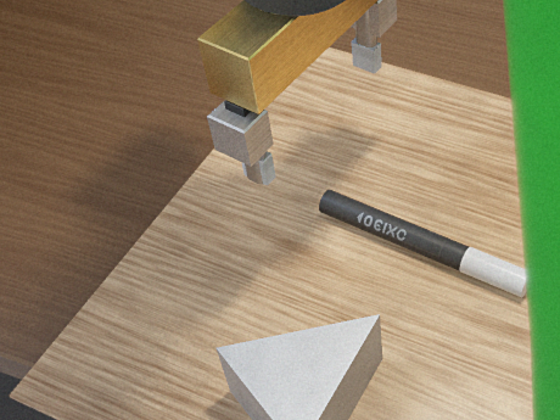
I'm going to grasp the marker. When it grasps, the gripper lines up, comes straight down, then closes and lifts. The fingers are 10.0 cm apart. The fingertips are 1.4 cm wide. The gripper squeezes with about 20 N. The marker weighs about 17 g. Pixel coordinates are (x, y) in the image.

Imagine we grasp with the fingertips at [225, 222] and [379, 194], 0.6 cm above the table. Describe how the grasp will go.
A finger catches its edge, and pushes it aside.
